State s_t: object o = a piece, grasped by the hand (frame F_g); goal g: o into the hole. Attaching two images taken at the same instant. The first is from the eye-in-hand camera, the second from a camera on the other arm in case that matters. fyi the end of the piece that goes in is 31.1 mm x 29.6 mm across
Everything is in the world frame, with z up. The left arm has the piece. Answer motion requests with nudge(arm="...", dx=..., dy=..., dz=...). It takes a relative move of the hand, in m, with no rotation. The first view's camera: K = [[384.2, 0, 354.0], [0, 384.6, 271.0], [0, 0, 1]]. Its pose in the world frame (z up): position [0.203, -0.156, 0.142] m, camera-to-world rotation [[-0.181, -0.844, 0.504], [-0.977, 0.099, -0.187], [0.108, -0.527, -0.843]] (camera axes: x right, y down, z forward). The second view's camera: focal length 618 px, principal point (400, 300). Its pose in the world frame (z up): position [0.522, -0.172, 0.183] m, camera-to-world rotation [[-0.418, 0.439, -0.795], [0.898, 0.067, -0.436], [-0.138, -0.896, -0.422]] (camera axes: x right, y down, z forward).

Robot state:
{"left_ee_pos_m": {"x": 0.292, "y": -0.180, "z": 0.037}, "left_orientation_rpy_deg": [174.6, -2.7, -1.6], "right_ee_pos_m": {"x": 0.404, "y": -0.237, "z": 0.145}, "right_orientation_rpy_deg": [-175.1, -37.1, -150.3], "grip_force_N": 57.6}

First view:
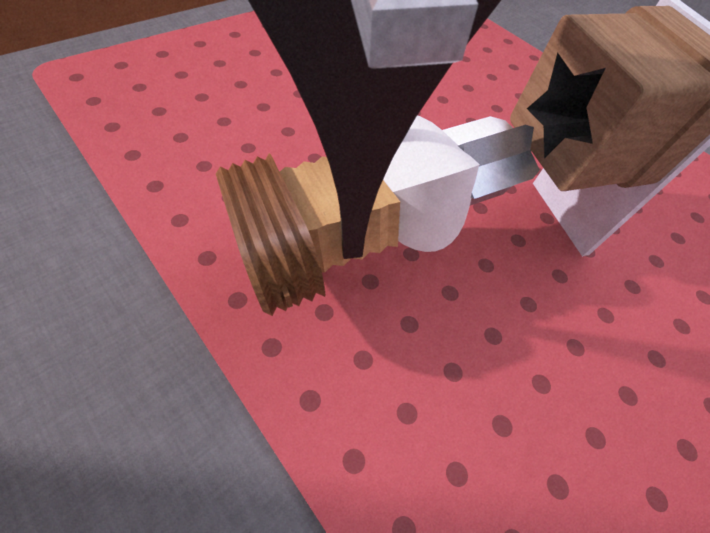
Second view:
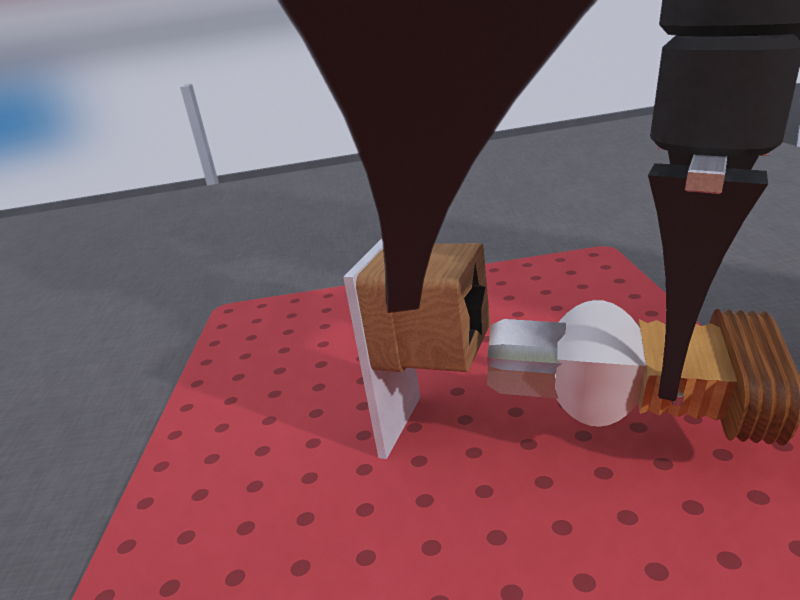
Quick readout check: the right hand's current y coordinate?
-0.237 m
